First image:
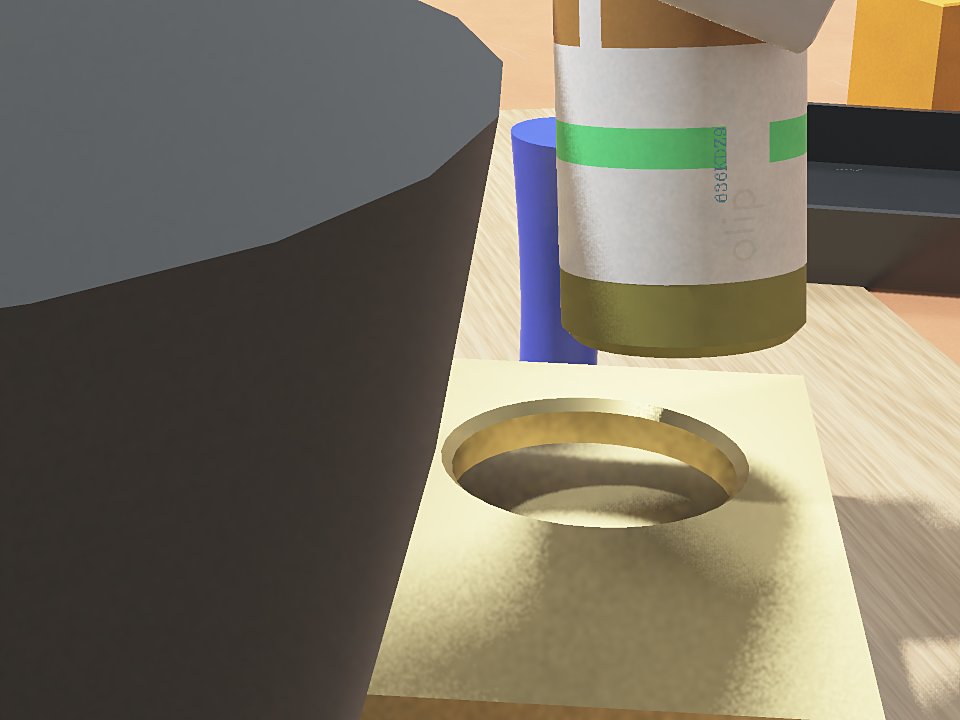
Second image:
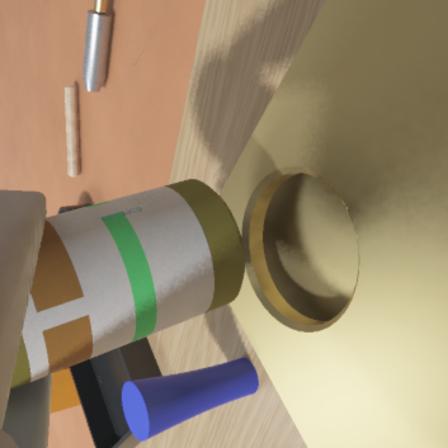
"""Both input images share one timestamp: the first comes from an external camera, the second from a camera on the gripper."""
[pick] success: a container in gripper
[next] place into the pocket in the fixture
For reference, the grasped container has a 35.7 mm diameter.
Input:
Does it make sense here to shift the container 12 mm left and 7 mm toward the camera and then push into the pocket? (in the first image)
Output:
No. Swing the container's rear end 4.6° right and 8.4° toward the camera, pivoting on its leading end. Then make that move, and guide it straight in.
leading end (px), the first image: (683, 333)
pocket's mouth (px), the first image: (594, 457)
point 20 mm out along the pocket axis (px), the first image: (601, 330)
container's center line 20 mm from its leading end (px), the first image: (681, 198)
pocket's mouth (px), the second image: (292, 250)
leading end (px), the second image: (210, 240)
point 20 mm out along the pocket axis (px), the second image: (233, 261)
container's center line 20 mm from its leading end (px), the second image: (146, 262)
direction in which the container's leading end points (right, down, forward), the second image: [0.87, -0.29, 0.40]
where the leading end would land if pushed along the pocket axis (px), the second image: (260, 233)
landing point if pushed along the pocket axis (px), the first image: (675, 442)
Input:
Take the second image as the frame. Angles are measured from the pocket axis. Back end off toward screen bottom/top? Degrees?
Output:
Toward screen bottom, 8.2°
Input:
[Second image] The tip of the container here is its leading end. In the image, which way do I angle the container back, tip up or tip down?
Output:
Tip down
